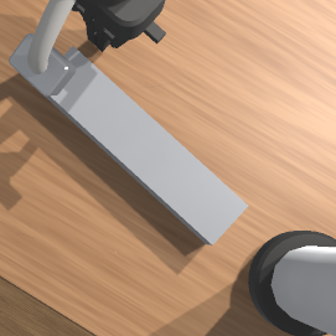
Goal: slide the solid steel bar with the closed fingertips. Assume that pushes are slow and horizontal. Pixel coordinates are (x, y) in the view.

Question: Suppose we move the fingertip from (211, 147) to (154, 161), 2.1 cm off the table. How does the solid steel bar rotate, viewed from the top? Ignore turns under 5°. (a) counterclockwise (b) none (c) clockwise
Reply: c
